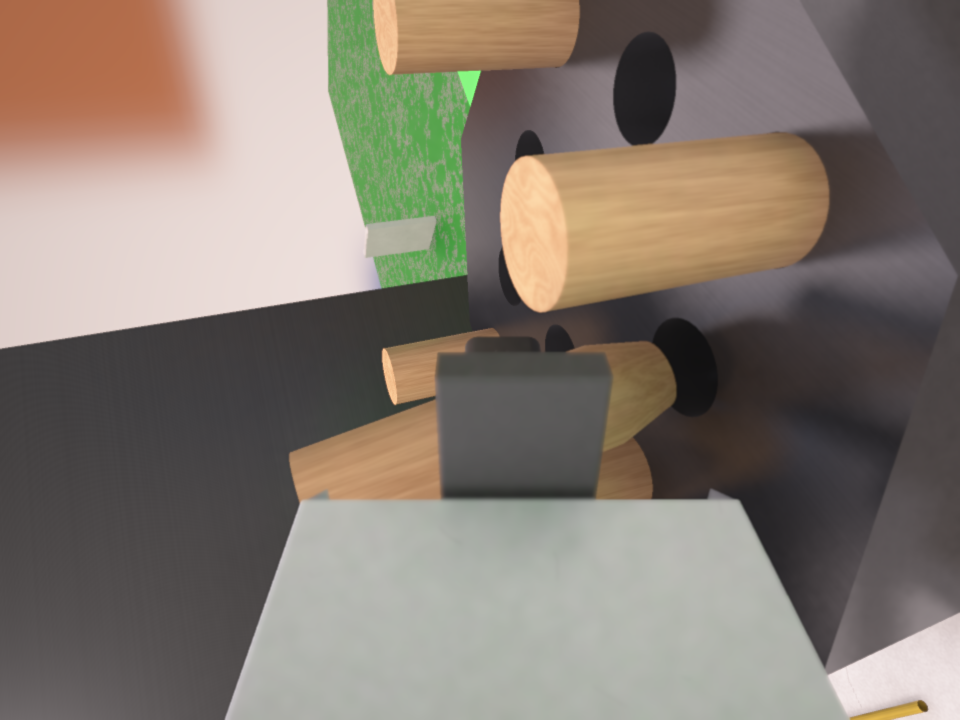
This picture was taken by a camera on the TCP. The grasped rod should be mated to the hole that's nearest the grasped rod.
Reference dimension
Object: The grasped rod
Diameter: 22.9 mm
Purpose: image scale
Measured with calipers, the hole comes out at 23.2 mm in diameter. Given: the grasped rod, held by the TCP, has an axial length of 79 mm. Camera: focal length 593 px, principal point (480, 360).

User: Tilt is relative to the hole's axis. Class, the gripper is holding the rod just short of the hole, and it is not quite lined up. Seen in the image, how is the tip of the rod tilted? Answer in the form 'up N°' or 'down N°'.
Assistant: up 7°
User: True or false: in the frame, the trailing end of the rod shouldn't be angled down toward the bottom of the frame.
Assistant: True
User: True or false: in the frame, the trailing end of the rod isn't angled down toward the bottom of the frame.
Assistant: False
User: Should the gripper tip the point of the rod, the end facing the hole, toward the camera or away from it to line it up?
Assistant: Away from it
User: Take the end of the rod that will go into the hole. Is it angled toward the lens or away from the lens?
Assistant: Toward the lens
